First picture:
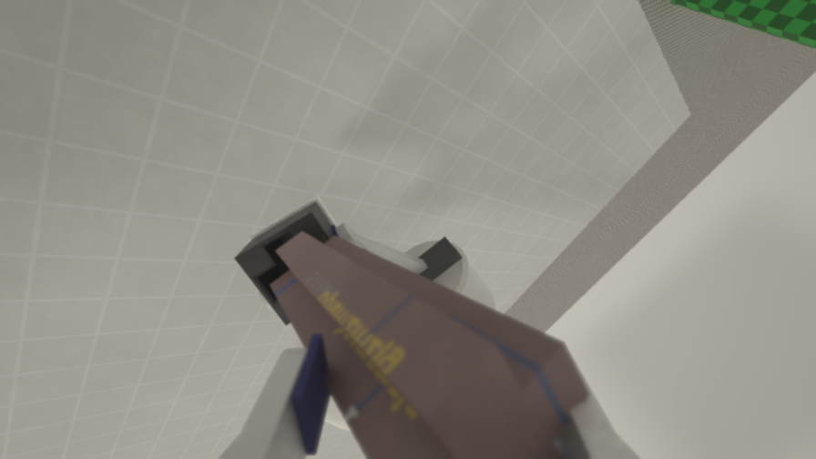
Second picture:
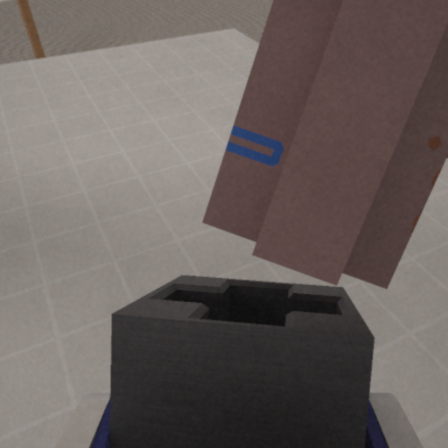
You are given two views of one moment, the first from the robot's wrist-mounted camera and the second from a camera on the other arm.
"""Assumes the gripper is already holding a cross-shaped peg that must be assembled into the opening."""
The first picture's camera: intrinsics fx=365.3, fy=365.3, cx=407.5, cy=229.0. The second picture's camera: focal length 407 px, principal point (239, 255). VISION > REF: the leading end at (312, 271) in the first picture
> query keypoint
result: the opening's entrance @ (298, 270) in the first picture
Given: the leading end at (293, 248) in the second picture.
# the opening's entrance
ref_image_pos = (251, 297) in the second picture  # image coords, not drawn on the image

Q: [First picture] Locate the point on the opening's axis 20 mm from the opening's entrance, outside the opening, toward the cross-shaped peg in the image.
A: (292, 287)
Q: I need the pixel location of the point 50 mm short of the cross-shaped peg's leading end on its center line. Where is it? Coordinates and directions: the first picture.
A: (357, 311)
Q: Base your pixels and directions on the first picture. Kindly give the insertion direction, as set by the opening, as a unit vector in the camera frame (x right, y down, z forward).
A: [-0.19, -0.20, 0.96]
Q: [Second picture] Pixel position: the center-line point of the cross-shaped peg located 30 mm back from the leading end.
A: (362, 67)
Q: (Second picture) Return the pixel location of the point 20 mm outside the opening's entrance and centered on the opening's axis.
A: (258, 183)
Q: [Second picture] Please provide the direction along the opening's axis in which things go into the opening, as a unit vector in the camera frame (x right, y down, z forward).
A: [-0.05, 0.99, 0.11]
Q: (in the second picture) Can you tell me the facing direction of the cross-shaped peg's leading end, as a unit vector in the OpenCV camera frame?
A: [-0.32, 0.92, 0.24]
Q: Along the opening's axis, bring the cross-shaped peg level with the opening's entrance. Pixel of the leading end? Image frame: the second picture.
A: (289, 302)
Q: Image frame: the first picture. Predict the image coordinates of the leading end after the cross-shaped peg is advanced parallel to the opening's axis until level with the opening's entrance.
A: (313, 264)
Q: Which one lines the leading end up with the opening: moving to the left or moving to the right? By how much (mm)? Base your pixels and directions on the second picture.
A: left, 6.6 mm
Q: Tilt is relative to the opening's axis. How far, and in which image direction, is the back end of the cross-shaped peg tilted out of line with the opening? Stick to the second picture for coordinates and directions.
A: 16° to the right
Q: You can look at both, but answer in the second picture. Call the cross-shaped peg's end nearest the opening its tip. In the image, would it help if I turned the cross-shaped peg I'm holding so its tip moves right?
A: Yes
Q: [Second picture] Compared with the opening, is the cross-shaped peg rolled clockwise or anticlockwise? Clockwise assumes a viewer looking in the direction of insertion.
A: anticlockwise
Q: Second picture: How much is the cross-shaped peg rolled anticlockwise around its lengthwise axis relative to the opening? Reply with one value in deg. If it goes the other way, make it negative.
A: +2
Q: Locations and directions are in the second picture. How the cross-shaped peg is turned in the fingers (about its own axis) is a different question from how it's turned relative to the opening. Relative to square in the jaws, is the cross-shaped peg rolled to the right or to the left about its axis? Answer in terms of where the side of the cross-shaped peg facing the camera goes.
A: right
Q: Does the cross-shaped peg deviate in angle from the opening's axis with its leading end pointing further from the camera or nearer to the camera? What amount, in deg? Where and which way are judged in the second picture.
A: further, 7°
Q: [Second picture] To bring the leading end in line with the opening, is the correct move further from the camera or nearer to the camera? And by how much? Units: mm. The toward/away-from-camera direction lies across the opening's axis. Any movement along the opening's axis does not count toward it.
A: further, 1.5 mm
